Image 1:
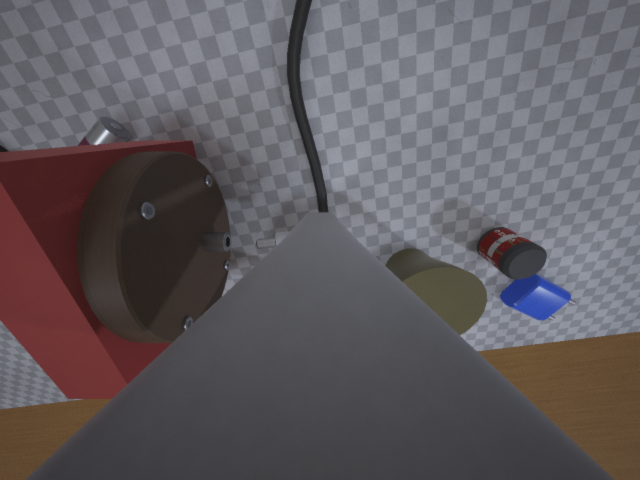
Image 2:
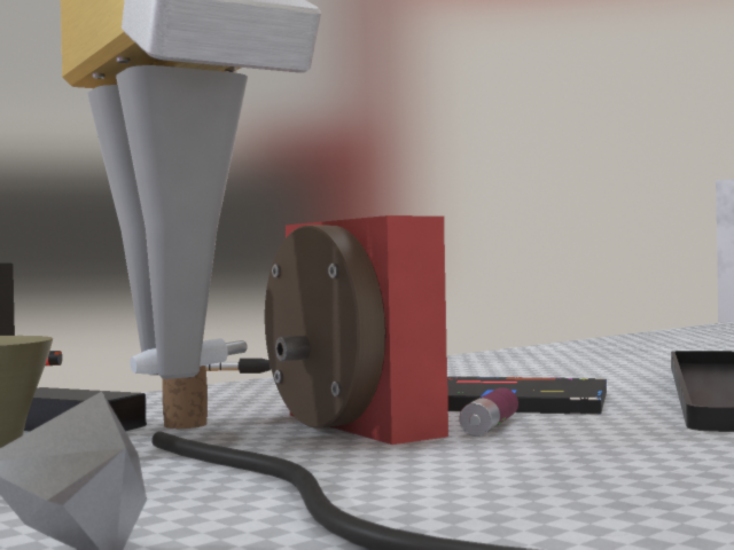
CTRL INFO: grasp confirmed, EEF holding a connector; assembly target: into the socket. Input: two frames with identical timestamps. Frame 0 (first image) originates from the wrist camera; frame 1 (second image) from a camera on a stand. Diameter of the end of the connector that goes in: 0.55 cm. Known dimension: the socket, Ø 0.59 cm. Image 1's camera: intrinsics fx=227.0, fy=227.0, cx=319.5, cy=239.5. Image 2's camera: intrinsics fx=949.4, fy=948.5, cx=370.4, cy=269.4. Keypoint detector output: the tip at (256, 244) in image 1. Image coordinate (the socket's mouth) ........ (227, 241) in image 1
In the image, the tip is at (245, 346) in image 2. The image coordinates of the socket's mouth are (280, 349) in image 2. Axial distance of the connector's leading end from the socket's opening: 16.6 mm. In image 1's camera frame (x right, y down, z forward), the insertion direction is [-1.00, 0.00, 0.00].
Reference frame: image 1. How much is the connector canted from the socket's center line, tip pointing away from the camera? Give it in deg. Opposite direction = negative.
-2.0
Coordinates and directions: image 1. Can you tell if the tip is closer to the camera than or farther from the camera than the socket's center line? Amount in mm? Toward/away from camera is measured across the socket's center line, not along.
Closer, 2.1 mm
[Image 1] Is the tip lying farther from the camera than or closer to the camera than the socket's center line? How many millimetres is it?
Closer, 2.1 mm
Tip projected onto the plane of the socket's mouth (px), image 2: (280, 343)
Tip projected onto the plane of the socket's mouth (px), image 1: (226, 244)
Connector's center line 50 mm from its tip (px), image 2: (134, 364)
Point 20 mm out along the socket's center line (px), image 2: (237, 352)
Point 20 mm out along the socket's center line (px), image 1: (264, 241)
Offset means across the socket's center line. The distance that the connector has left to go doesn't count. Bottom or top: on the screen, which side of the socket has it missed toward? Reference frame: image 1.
bottom
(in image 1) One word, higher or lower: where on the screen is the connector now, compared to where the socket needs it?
lower
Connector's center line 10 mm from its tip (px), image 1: (275, 242)
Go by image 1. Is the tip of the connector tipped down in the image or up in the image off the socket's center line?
Down
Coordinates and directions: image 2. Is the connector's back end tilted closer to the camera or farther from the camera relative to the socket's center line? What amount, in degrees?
Closer, 4.0°
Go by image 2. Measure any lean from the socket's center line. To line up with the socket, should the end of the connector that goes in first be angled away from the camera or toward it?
toward
